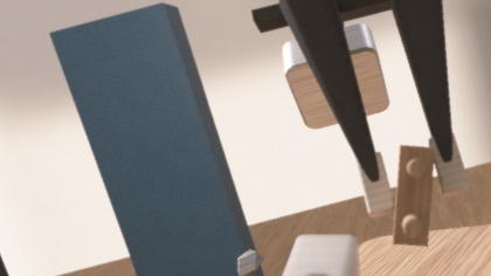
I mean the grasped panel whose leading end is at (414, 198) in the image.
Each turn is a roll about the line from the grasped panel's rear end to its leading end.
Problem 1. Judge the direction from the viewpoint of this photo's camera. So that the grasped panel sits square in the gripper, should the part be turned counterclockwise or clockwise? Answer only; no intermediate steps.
counterclockwise
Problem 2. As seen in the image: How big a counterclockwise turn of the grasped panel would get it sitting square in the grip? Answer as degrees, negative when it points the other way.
+19
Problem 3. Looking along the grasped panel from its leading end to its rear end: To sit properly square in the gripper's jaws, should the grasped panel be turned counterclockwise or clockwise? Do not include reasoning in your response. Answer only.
counterclockwise
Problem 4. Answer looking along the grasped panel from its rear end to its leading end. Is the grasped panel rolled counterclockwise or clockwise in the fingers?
counterclockwise
